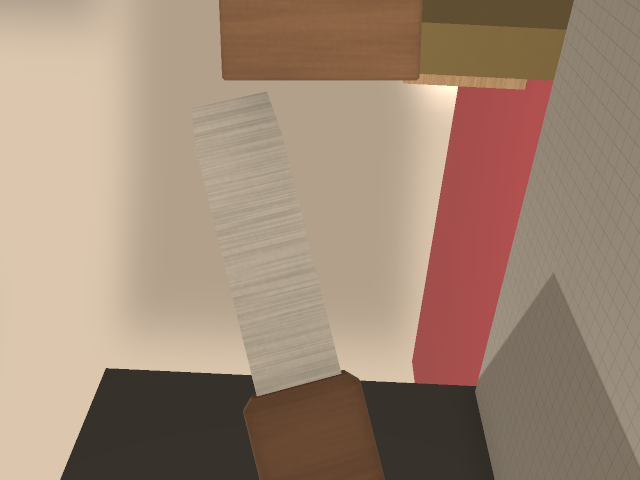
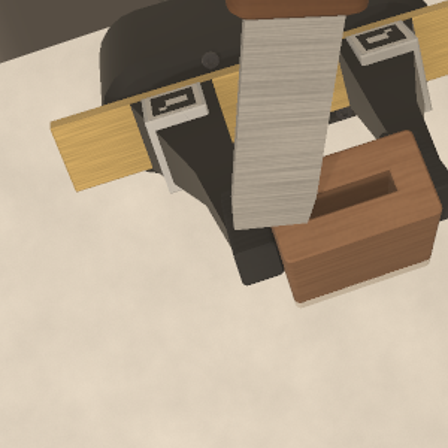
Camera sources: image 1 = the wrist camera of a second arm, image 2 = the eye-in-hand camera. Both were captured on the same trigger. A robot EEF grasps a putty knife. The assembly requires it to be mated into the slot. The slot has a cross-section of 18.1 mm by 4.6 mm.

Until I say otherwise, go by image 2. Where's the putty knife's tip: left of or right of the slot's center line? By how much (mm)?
15.8 mm left
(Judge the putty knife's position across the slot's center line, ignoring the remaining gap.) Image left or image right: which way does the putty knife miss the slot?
Image left
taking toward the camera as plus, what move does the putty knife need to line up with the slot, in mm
-5.3 mm
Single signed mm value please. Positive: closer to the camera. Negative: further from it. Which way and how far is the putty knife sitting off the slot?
5.3
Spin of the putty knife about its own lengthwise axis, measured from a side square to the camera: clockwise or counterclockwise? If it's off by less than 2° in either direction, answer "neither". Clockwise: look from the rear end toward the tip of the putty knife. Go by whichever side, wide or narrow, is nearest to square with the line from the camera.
counterclockwise
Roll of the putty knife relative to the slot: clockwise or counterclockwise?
clockwise
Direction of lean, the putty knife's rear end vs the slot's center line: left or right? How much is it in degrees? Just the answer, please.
11° right
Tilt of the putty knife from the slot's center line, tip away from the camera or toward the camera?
toward
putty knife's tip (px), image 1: (229,100)
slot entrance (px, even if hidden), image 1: (320,78)
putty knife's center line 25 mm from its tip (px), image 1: (262,235)
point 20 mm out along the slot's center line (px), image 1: (321,190)
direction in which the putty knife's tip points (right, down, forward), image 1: [-0.24, -0.97, 0.02]
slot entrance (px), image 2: (350,193)
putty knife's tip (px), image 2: (270,224)
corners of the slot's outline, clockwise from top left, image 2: (302,197), (389,169), (397,190), (309,218)
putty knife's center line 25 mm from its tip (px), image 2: (281,133)
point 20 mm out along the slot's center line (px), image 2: (349,155)
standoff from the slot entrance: 4.0 mm
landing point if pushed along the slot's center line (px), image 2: (272,230)
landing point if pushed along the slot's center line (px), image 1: (228,77)
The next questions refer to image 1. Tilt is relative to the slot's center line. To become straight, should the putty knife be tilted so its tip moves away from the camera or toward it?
It should be tilted so its tip moves toward the camera.
